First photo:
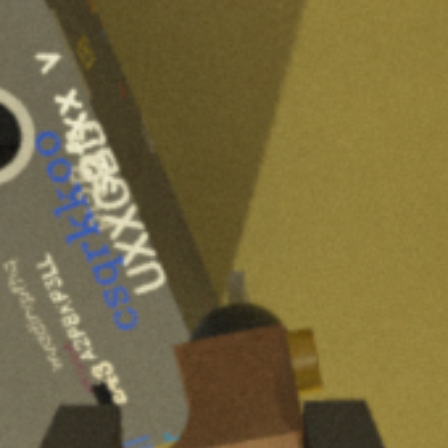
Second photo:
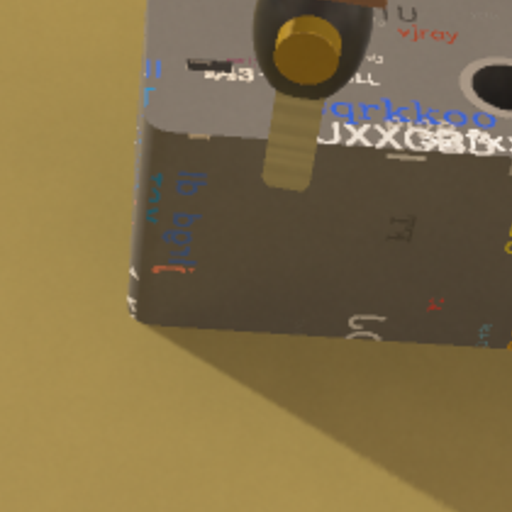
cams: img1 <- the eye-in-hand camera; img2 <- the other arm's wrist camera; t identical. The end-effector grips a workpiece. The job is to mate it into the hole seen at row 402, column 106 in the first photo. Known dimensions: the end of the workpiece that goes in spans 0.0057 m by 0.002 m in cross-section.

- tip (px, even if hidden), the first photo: (240, 288)
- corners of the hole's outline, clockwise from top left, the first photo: (90, 386), (105, 381), (122, 418), (107, 423)
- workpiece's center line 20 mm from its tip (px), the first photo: (241, 353)
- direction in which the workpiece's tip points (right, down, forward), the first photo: [0.11, -0.42, 0.90]
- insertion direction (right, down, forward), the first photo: [0.11, -0.42, 0.90]
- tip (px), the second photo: (285, 184)
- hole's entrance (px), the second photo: (210, 65)
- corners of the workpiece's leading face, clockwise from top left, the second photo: (268, 177), (303, 183), (301, 191), (266, 185)
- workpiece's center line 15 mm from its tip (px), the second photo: (301, 87)
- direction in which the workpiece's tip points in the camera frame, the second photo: [-0.08, 0.70, 0.71]
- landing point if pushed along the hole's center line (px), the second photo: (285, 185)
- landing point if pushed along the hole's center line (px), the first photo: (240, 287)

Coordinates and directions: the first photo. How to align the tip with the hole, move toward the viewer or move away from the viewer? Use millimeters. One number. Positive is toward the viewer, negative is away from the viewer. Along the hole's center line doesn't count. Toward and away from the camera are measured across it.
-18.2

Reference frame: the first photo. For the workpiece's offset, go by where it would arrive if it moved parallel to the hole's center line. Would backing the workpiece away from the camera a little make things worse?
No

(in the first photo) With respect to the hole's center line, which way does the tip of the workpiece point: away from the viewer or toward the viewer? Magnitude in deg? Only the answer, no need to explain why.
0°

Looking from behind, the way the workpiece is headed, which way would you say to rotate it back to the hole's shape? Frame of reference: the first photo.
Counterclockwise.

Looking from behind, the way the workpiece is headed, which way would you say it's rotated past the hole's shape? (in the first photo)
Clockwise.
